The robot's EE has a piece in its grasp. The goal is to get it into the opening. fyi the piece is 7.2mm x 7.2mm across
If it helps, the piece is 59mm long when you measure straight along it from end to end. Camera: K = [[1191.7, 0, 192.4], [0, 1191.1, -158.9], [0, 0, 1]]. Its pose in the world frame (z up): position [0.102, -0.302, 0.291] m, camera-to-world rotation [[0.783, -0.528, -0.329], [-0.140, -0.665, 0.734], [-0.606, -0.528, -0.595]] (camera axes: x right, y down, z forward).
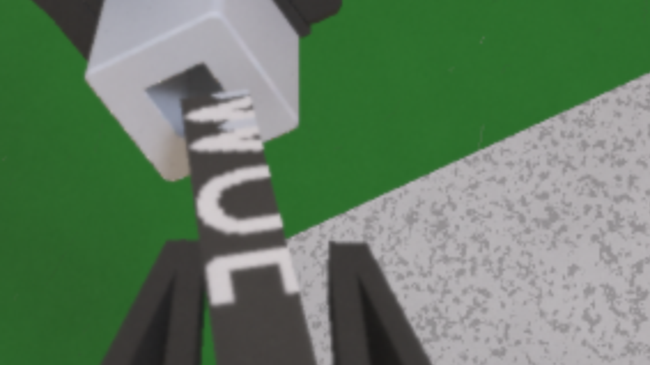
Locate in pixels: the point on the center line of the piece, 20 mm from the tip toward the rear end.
(240, 242)

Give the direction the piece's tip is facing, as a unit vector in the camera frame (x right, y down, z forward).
[-0.08, -0.30, 0.95]

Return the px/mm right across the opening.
9.2

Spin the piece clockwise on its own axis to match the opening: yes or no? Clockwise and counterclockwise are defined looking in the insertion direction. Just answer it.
no

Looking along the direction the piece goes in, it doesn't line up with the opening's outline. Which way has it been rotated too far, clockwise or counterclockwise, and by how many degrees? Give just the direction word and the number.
clockwise 25

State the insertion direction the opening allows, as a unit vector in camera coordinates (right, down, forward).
[0.08, -0.44, 0.89]

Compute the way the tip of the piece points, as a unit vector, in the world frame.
[-0.22, 0.91, -0.36]

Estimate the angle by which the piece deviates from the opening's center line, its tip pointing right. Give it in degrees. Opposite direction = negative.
-8

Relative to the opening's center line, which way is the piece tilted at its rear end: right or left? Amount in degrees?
right, 8 degrees

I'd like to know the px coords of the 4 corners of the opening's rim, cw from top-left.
(143, 90), (203, 63), (240, 113), (181, 139)

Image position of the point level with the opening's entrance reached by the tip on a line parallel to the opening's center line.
(220, 91)

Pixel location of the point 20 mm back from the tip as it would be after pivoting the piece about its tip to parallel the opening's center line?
(205, 271)

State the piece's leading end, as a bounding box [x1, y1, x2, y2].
[179, 89, 255, 159]

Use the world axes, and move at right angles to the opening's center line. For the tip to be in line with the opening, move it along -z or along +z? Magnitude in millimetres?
+z, 0.6 mm

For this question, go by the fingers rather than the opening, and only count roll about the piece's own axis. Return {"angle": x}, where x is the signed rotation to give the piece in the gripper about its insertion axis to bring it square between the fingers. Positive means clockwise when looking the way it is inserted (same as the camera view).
{"angle": 6}

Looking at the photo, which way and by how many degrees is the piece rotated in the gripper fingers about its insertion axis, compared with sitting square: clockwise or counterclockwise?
counterclockwise, 6°

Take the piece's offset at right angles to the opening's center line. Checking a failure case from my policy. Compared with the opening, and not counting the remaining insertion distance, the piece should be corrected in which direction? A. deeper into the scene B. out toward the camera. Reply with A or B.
A

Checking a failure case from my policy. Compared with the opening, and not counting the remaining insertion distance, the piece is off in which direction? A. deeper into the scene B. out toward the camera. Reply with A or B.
B

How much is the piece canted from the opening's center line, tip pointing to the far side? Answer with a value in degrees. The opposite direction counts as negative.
10

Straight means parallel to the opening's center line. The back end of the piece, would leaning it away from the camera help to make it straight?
Yes

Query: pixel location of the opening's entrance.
(192, 101)

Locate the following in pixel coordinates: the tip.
(217, 124)
